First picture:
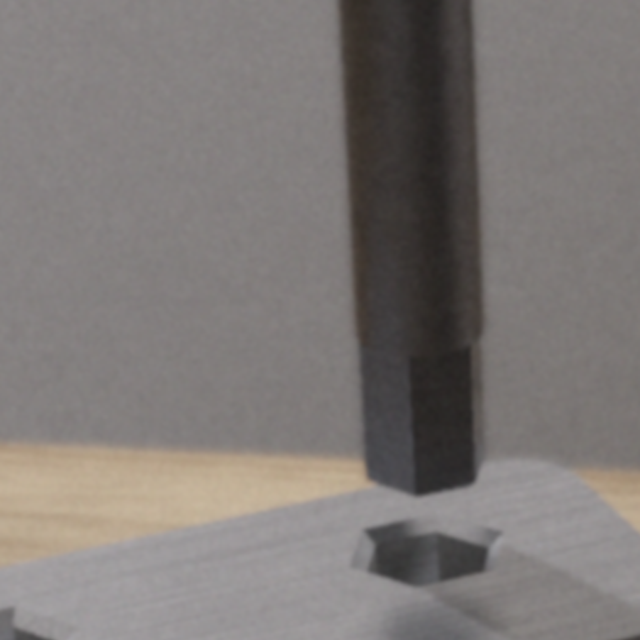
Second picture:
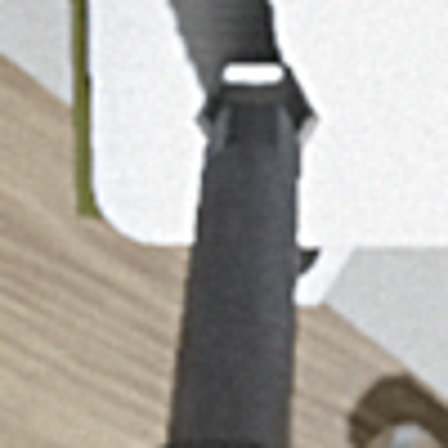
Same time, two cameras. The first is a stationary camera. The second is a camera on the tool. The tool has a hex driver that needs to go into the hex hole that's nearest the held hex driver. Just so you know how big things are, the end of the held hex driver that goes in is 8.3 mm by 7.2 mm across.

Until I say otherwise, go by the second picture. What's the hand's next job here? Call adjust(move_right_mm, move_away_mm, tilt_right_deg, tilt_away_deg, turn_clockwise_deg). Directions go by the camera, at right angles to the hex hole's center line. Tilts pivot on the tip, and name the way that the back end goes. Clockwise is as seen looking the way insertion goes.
adjust(0.2, 0.0, 0, 0, -2)
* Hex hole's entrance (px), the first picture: (427, 549)
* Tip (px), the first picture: (426, 473)
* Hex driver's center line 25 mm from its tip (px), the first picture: (409, 105)
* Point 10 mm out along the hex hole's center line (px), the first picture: (420, 409)
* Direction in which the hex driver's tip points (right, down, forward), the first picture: [0.04, 0.91, 0.41]
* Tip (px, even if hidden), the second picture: (253, 145)
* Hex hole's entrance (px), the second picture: (257, 119)
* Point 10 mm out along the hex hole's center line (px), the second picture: (253, 167)
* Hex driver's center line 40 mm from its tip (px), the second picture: (234, 369)
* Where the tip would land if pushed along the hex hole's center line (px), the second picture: (254, 120)
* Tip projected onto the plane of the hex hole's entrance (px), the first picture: (429, 548)

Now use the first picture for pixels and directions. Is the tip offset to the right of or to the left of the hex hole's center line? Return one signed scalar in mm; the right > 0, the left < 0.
0.1
